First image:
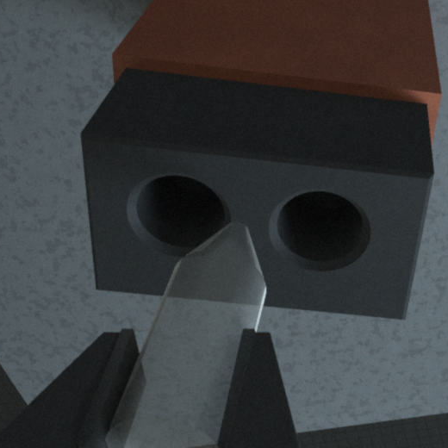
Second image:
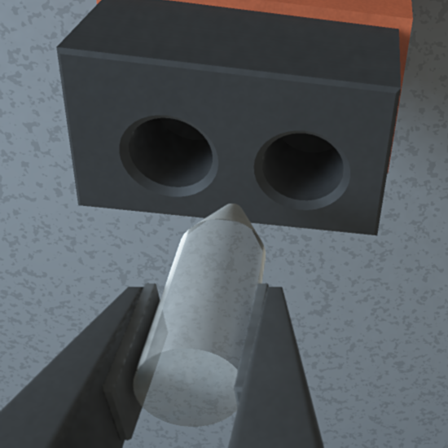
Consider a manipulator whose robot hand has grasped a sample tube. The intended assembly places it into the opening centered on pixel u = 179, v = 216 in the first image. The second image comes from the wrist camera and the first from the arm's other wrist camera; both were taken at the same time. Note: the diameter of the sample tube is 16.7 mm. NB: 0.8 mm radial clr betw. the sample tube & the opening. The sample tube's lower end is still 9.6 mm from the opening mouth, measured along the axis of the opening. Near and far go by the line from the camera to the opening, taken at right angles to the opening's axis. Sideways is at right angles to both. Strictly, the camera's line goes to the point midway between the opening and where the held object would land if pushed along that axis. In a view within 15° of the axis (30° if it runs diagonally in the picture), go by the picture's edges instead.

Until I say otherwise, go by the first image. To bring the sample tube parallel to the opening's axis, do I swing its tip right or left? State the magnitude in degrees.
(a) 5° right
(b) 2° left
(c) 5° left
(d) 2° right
b

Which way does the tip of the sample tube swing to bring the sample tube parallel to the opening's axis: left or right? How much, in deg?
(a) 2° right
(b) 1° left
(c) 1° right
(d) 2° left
d

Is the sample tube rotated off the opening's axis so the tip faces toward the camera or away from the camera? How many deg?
toward, 5°

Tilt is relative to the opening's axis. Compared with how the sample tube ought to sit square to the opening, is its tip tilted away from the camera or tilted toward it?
Toward it

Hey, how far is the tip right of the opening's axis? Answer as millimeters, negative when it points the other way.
12

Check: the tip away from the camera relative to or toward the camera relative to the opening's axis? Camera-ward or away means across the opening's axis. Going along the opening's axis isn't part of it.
toward
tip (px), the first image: (237,229)
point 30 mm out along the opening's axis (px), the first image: (139,316)
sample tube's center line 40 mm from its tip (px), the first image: (181,401)
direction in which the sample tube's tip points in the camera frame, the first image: [0.06, -0.61, 0.79]
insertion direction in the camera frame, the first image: [0.00, -0.55, 0.84]
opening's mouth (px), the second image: (302,171)
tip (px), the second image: (232,211)
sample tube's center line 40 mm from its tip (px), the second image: (199,347)
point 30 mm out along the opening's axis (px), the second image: (285,263)
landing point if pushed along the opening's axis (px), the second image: (240,185)
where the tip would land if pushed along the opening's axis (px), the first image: (245,202)

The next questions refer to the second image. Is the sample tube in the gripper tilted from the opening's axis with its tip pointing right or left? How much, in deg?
left, 2°

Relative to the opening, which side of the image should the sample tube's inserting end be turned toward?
Right

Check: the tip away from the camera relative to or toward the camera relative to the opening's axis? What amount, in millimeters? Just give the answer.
away, 7 mm

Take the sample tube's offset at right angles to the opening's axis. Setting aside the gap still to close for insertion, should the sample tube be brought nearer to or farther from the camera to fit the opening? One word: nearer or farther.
nearer
